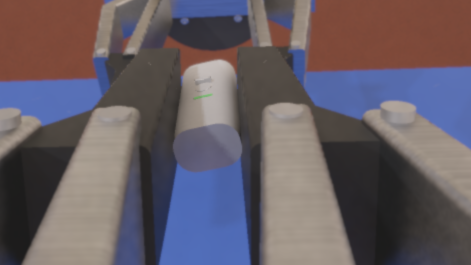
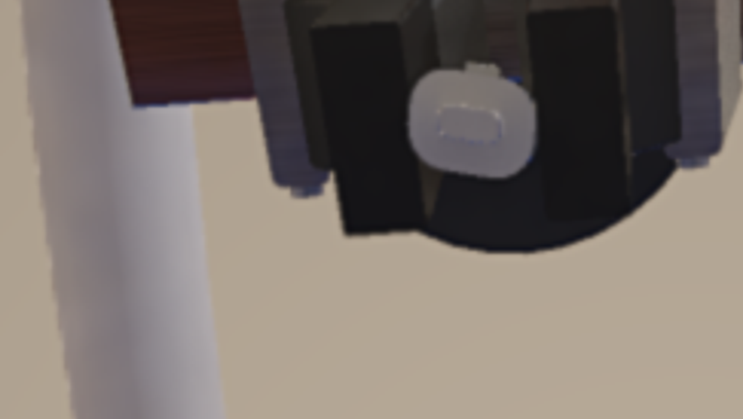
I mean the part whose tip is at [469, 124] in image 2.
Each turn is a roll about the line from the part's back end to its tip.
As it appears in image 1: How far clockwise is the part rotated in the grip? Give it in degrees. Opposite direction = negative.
-13
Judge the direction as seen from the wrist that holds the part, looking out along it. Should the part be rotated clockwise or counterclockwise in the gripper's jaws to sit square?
Clockwise
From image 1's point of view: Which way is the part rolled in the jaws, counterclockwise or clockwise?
Counterclockwise
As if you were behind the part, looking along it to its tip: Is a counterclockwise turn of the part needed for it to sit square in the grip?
No
